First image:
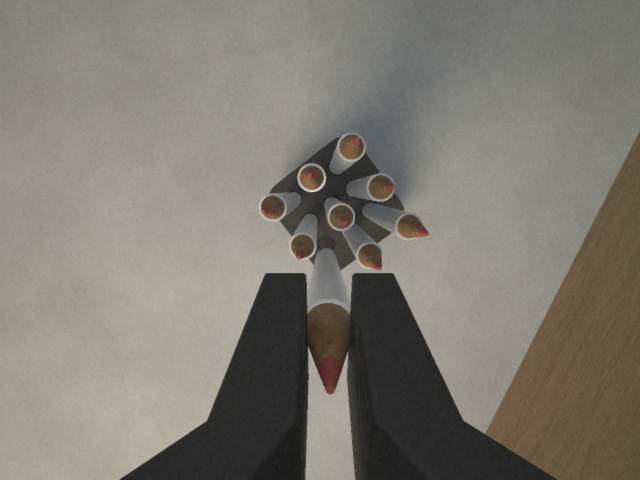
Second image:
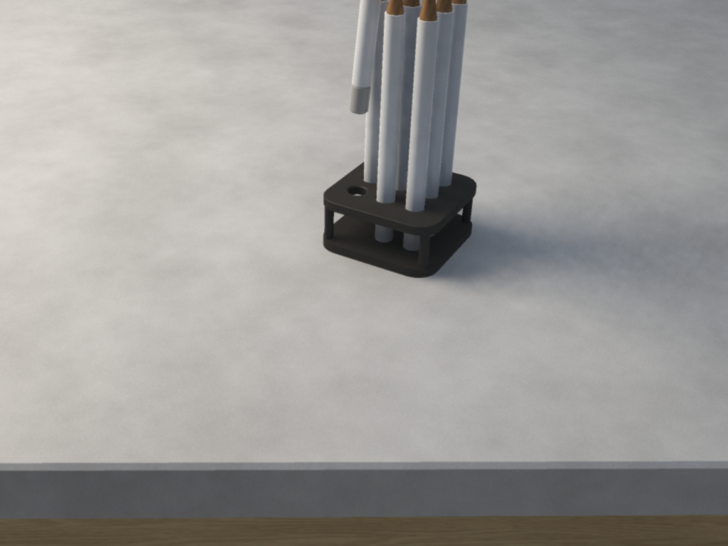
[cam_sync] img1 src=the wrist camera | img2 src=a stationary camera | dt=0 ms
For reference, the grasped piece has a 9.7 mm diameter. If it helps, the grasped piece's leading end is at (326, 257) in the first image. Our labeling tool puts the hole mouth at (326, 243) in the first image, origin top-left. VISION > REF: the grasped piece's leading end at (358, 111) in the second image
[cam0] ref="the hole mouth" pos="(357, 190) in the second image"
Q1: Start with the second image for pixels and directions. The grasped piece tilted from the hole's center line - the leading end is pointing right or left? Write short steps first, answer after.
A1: Leading end at (358, 111)
50 mm back along its center line: (369, 10)
If it were straight, that would be at (361, 11)
The difference has a component of 8.2 px right
At about 2.12 px/mm, that's 8.2 / 2.12 = 3.9 mm
Its tail end leans asin(3.9 / 50) = 4° that way, so its leading end points left
Final answer: left
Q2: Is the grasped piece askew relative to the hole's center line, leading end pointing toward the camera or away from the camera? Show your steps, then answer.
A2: Leading end at (358, 111)
50 mm back along its center line: (369, 10)
If it were straight, that would be at (361, 11)
The difference has a component of 1.5 px away from the camera
At about 0.6 px/mm, that's 1.5 / 0.6 = 2.5 mm
Its tail end leans asin(2.5 / 50) = 3° that way, so its leading end points toward the camera
Final answer: toward
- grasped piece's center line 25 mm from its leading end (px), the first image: (326, 262)
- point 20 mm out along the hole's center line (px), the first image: (327, 248)
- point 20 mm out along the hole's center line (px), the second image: (358, 155)
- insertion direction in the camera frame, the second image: [-0.03, 0.84, 0.54]
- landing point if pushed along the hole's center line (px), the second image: (356, 189)
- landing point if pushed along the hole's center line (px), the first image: (324, 244)
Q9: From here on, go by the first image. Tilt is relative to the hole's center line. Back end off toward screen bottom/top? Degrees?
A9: Toward screen top, 5°
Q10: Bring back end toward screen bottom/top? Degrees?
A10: Toward screen bottom, 5°
